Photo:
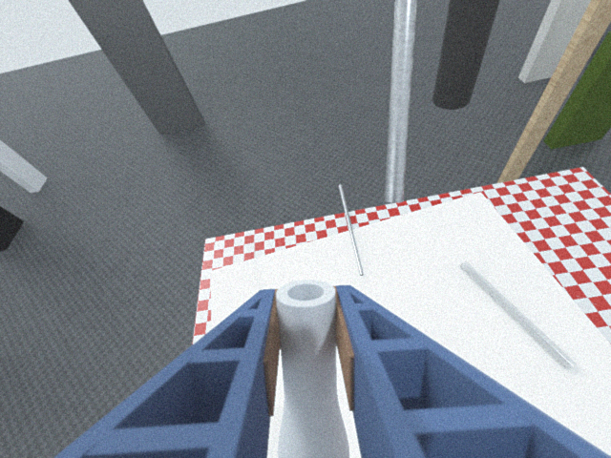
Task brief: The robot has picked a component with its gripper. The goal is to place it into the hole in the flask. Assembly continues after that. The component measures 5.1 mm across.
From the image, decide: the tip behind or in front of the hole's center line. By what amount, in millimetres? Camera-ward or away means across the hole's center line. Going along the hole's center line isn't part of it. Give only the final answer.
Behind, 14 mm

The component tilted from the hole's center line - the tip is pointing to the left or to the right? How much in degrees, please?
Left, 2 degrees

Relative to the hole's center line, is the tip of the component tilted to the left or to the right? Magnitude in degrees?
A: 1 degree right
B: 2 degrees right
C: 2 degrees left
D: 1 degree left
C

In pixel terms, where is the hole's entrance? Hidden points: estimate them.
(305, 291)

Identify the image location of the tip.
(393, 201)

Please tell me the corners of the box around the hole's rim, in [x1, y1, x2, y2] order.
[287, 283, 324, 300]

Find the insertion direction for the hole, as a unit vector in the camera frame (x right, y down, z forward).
[0.04, 0.97, 0.26]

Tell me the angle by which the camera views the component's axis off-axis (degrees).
82 degrees

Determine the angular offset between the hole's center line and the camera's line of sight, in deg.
63 degrees

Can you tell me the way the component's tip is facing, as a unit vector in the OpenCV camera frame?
[0.01, 0.97, 0.24]

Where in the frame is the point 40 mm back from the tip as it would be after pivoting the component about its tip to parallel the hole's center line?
(399, 41)

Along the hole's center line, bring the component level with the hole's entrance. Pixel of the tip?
(391, 271)
